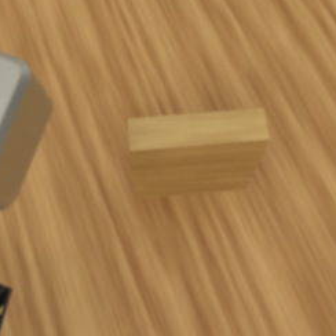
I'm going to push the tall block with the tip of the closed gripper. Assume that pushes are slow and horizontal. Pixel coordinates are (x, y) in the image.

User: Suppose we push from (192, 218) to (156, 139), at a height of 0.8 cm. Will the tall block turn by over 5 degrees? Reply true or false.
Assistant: true
